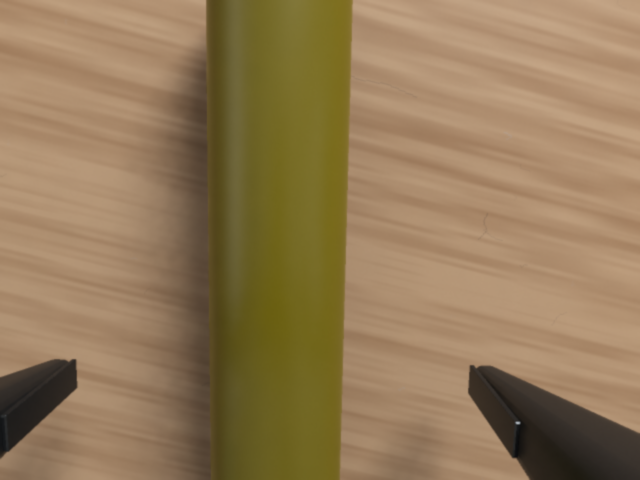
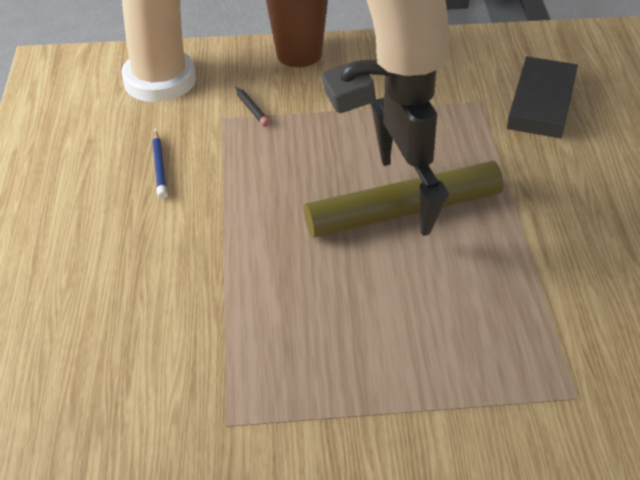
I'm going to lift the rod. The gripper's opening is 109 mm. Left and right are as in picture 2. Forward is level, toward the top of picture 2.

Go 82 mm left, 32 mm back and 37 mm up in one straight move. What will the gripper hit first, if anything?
Nothing
